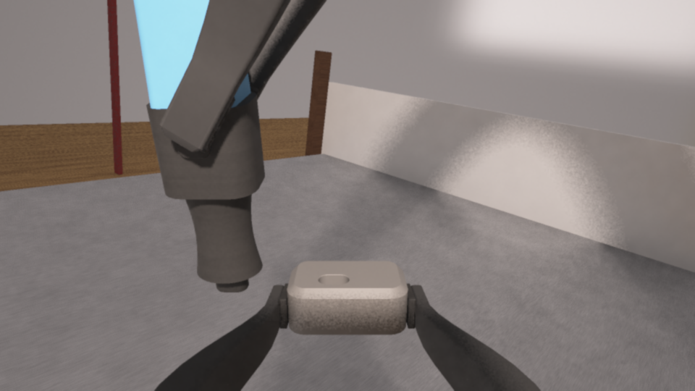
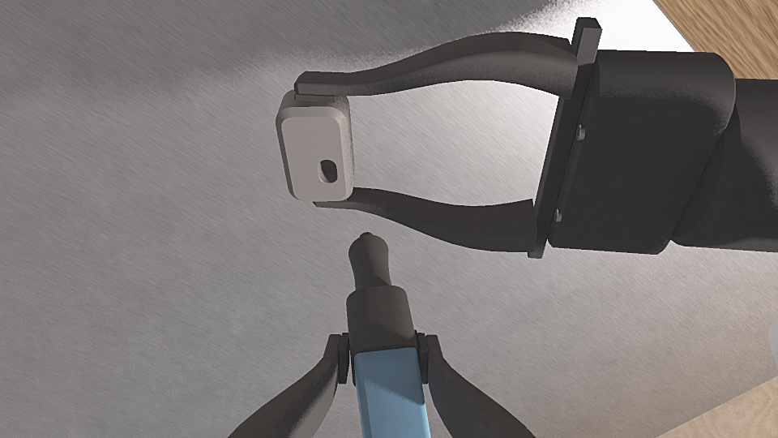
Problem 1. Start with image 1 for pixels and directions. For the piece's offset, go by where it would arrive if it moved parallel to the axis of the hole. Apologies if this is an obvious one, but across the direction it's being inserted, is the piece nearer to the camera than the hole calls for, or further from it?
nearer
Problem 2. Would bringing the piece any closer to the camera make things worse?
Yes
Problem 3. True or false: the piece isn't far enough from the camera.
True
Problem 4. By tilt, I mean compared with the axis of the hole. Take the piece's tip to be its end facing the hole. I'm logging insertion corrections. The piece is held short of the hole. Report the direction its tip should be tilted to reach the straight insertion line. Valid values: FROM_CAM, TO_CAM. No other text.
TO_CAM
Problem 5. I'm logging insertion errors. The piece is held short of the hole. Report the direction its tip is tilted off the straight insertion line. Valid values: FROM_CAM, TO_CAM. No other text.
FROM_CAM
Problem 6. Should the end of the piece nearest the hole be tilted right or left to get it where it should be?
left
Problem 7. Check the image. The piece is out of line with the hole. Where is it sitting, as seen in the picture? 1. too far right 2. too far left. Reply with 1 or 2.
2
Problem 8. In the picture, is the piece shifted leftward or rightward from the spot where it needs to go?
It's shifted leftward.
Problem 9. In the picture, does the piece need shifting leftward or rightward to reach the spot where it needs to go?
It needs shifting rightward.
